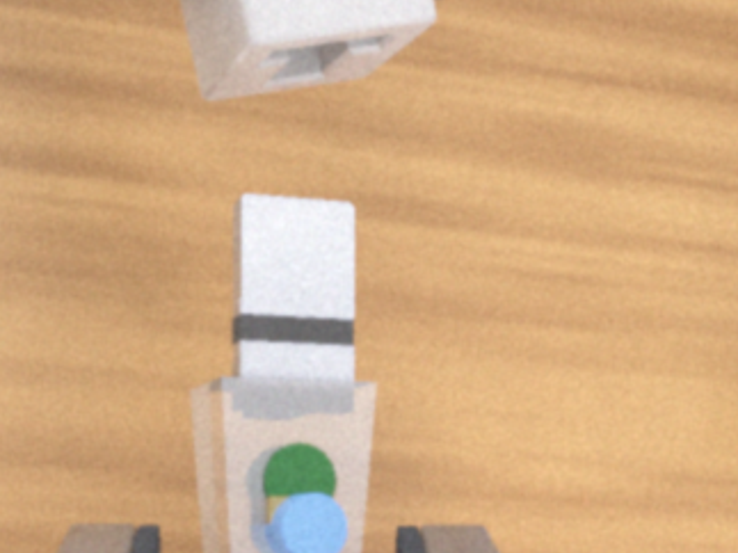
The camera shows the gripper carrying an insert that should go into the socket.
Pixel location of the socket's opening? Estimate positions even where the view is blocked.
(314, 63)
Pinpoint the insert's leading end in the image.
(281, 211)
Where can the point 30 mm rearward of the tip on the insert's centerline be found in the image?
(280, 495)
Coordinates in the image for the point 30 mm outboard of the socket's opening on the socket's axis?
(374, 337)
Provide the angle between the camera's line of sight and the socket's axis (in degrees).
77°
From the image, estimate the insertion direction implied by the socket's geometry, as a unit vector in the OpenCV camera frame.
[-0.22, -0.97, -0.07]
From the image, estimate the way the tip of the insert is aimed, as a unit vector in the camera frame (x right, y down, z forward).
[0.00, -1.00, 0.05]
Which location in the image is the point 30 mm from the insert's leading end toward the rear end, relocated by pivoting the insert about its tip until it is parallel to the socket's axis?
(341, 487)
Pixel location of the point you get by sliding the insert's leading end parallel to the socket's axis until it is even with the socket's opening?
(250, 70)
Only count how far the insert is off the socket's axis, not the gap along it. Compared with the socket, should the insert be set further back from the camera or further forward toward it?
Further back
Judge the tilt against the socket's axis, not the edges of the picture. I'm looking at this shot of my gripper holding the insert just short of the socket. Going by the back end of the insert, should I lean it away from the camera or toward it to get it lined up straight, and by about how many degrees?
Away from the camera, 8°
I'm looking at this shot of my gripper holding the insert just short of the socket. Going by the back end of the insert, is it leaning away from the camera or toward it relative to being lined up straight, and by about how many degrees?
Toward the camera, 8°
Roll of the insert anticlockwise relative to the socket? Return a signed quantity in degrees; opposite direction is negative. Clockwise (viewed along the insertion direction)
0
